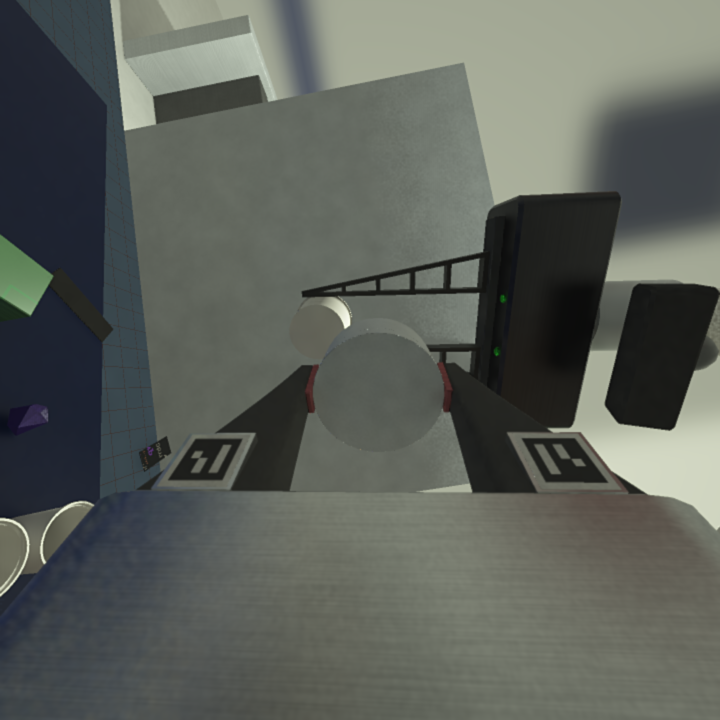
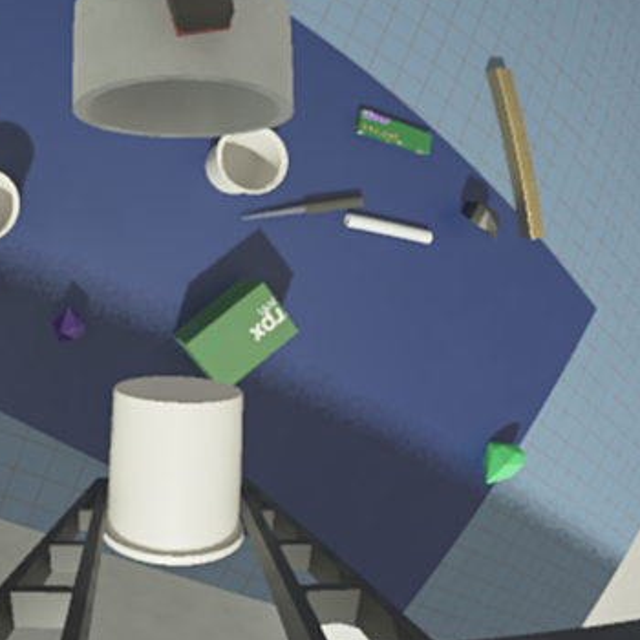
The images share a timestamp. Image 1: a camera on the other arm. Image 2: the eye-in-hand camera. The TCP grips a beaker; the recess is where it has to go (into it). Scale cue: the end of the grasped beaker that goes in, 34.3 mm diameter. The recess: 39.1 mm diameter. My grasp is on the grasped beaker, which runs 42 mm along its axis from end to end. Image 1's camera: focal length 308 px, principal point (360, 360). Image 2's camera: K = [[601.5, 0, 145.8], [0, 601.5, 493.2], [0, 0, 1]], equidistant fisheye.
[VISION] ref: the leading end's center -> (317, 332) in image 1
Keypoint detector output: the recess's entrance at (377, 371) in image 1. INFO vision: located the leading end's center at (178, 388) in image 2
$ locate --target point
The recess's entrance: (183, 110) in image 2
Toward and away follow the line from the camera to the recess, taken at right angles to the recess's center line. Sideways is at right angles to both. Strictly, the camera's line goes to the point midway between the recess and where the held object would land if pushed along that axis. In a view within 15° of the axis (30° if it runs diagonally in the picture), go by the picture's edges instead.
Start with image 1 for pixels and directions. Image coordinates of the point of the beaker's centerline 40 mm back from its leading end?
(324, 320)
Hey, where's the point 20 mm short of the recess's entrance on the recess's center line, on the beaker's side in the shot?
(377, 356)
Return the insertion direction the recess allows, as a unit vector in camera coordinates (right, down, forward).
[-0.05, 0.32, -0.95]
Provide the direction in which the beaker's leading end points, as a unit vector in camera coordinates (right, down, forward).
[0.01, 0.30, -0.95]
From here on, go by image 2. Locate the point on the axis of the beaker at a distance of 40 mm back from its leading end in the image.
(172, 524)
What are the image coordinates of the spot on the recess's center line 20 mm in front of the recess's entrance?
(183, 202)
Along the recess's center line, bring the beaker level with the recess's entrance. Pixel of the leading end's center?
(179, 150)
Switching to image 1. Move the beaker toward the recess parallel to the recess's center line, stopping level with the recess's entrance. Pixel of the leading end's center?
(289, 369)
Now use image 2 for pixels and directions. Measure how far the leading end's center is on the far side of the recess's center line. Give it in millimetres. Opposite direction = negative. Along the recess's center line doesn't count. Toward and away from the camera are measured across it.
+36.6
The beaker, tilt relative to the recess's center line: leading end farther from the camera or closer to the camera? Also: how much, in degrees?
Closer, 3 degrees
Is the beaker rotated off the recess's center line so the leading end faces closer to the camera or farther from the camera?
Closer
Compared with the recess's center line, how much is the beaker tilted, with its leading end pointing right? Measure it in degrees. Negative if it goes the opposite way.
+1
